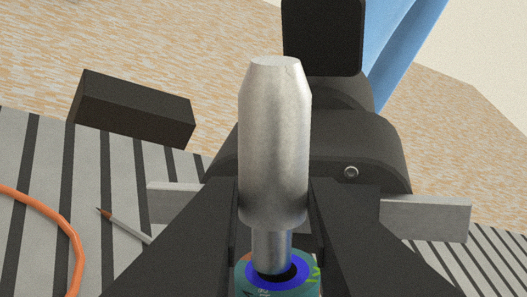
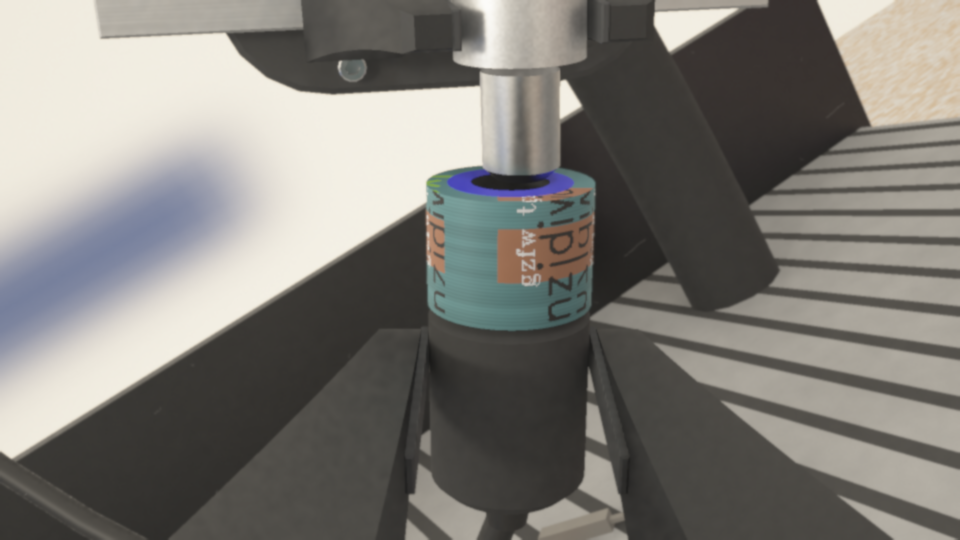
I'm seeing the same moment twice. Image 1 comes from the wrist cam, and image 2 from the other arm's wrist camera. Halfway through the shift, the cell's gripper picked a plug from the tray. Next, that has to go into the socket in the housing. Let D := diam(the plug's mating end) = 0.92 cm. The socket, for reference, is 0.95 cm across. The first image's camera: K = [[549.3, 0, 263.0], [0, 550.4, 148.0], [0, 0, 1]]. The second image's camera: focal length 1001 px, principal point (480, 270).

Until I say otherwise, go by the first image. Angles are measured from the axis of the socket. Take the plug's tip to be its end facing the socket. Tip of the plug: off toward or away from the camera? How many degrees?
Toward, 3°
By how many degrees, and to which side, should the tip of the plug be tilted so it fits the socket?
2° to the right
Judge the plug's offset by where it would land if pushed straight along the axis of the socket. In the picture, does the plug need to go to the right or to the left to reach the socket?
It needs to go to the right.
